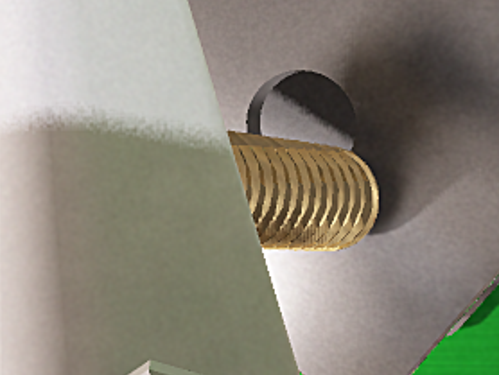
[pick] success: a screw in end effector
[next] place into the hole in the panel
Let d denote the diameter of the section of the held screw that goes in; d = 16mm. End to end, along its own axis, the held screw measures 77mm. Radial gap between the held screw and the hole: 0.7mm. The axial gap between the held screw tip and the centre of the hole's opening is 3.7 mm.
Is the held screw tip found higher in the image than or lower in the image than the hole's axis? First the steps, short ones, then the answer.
Tip at (331, 198), hole at (298, 124)
Gap along the axis ≈ 3.7 mm
Pushed straight in, it lands at (340, 195)
Its miss has a component of 78.6 px toward the bottom of the picture
Scale that way ≈ 6.45 px/mm
Offset = 78.6 / 6.45 = 12.2 mm
=> Lower

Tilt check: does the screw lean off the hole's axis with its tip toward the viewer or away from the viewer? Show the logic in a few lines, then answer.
Tip at (331, 198)
10 mm back along its center line: (289, 195)
If it were straight, that would be at (305, 207)
The difference has a component of 12.7 px away from the viewer
At about 6.87 px/mm, that's 12.7 / 6.87 = 1.8 mm
Its back end leans asin(1.8 / 10) = 10° that way, so its tip points toward the viewer
=> Toward

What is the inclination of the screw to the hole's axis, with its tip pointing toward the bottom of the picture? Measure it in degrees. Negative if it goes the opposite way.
13

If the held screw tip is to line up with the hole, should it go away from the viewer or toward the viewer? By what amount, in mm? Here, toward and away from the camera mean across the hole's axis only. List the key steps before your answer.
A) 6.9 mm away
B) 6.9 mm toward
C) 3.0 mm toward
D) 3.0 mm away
Tip at (331, 198), hole at (298, 124)
Gap along the axis ≈ 3.7 mm
Pushed straight in, it lands at (340, 195)
Its miss has a component of 19.4 px toward the viewer
Scale that way ≈ 6.42 px/mm
Offset = 19.4 / 6.42 = 3.0 mm
=> D

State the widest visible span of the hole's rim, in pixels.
111 px

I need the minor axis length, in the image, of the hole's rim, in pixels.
108 px

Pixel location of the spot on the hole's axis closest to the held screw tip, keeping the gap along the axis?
(289, 126)
